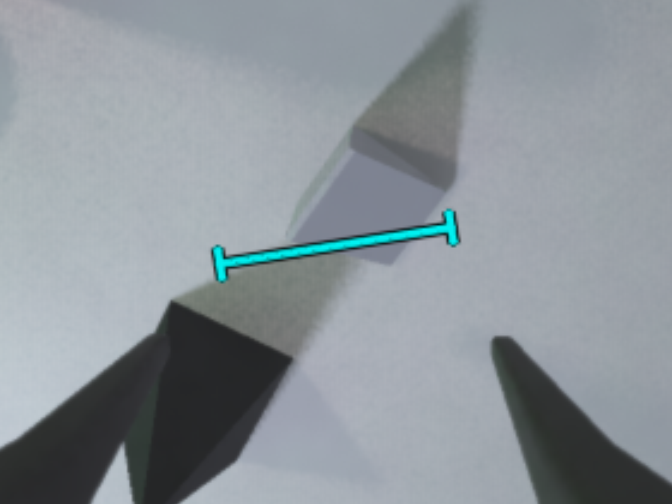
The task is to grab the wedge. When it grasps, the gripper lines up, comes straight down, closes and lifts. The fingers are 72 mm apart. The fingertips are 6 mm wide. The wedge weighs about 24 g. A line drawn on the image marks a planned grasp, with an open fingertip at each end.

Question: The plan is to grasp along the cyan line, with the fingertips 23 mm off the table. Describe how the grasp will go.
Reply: It slips out as the fingers close.
